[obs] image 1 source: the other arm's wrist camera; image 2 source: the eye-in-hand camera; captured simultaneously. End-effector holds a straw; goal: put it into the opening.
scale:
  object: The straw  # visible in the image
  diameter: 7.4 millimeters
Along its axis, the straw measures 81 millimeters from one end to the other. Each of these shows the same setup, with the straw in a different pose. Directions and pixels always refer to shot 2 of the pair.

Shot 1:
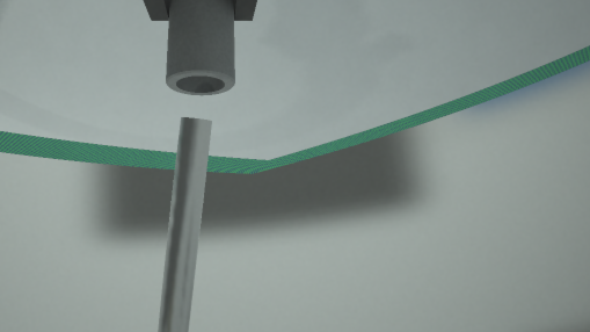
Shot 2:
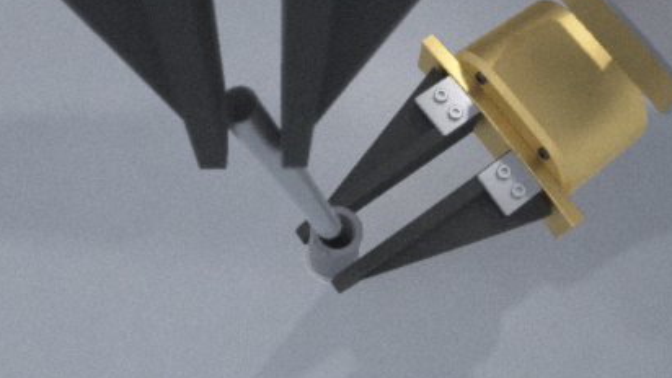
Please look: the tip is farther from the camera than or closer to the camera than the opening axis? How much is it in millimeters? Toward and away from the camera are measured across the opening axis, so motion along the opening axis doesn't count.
Closer, 1.2 mm
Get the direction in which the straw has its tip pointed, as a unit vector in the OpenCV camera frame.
[0.27, 0.24, 0.93]

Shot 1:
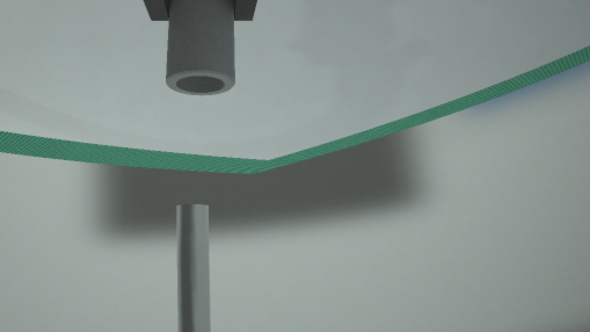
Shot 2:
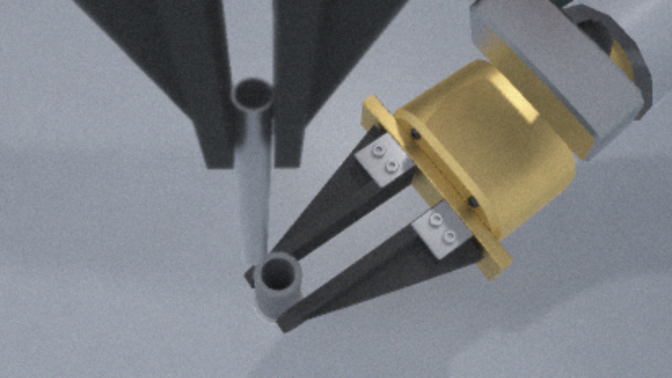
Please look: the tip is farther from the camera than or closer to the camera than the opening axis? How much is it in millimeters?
Closer, 2.2 mm
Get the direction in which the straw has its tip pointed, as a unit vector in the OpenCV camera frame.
[-0.03, 0.36, 0.93]

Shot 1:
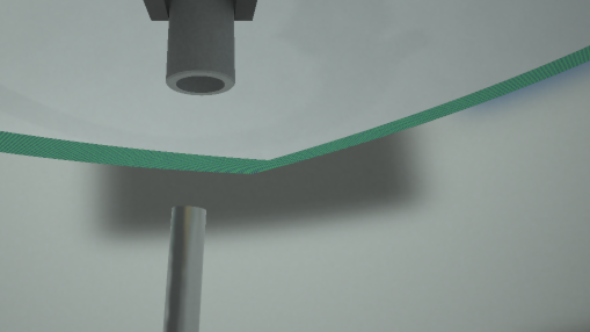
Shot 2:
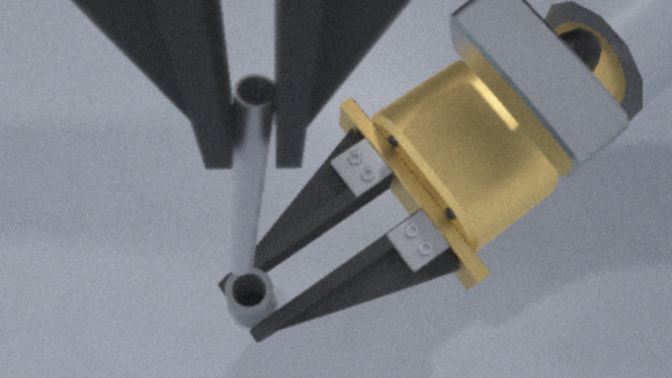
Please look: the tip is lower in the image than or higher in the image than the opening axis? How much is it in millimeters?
Higher, 1.8 mm
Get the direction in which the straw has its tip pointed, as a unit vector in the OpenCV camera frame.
[-0.08, 0.40, 0.91]
